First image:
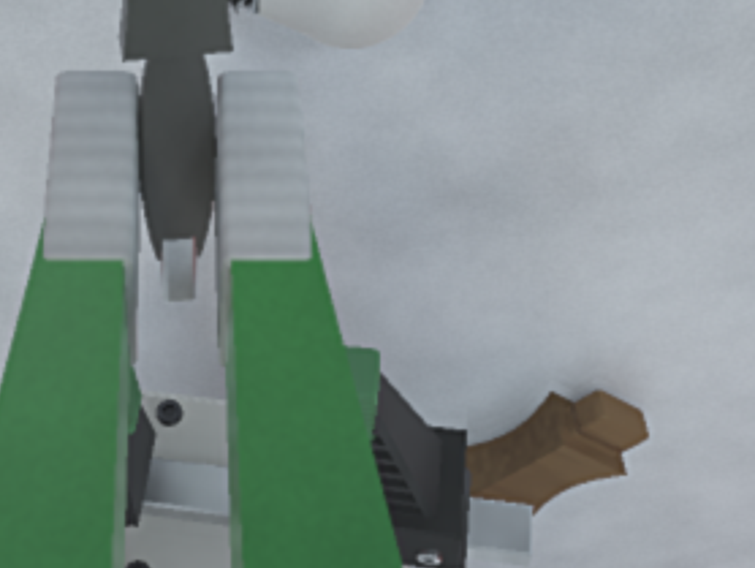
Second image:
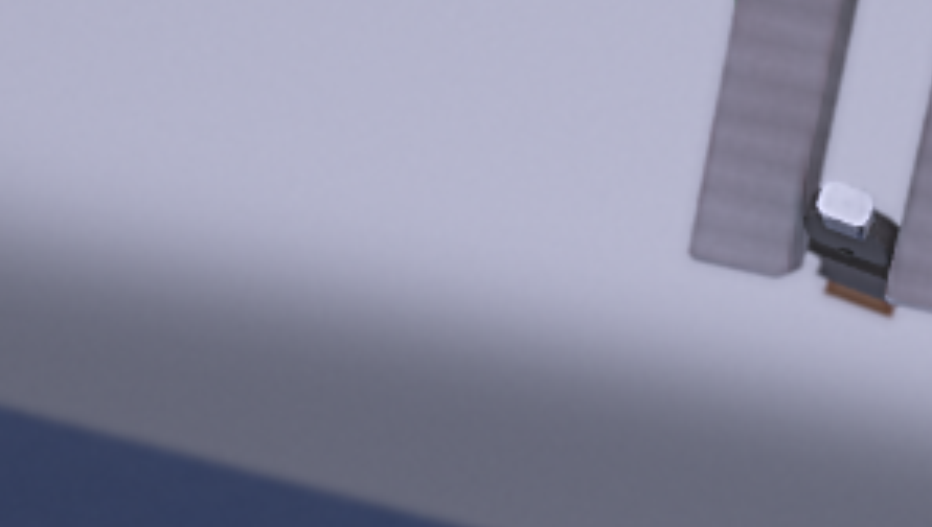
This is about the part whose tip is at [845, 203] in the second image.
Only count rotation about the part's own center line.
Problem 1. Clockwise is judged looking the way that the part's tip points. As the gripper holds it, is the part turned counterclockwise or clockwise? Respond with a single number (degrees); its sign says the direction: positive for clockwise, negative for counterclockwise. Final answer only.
-8
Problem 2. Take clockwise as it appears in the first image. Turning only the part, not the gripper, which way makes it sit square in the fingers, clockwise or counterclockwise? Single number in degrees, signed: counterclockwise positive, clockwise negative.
-8
